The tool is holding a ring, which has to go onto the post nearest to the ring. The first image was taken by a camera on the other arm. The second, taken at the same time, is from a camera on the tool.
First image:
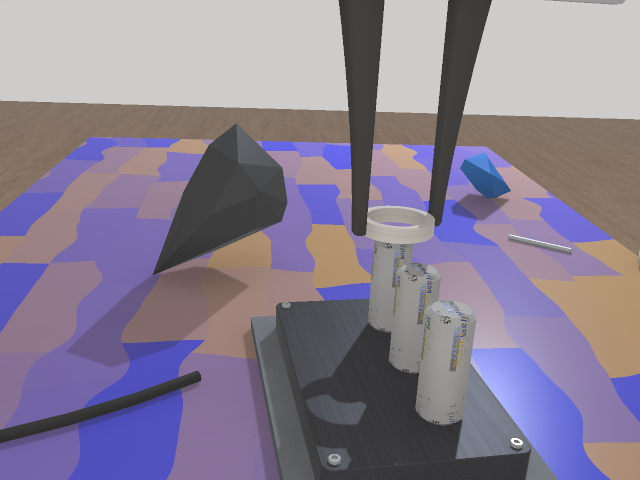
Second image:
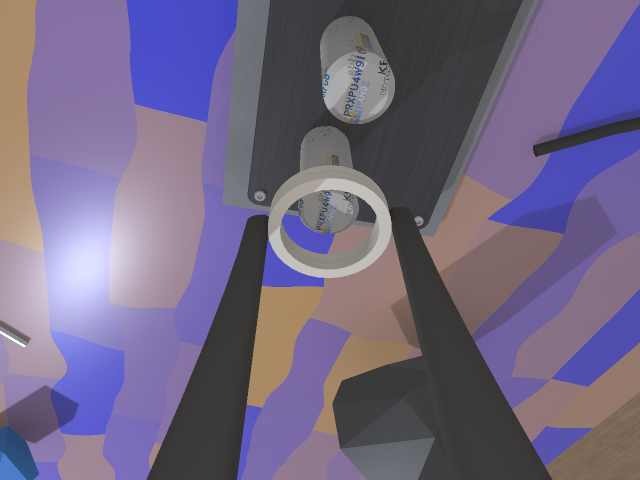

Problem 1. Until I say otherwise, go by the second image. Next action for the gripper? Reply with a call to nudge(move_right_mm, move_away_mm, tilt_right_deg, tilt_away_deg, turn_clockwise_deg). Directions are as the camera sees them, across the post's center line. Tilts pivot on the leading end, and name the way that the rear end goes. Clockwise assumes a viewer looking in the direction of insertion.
nudge(0.0, 1.2, 0, 0, 0)
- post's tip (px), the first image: (393, 238)
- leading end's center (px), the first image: (395, 231)
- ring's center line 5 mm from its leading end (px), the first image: (396, 221)
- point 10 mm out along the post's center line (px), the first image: (395, 219)
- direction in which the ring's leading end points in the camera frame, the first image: [-0.04, 0.94, 0.34]
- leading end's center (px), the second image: (328, 217)
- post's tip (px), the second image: (328, 213)
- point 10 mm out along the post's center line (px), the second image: (329, 231)
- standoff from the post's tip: 4.3 mm
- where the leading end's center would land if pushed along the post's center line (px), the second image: (328, 210)
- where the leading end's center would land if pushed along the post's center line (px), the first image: (395, 239)
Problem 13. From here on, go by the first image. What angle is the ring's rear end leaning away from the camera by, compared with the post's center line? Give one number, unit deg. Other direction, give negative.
0
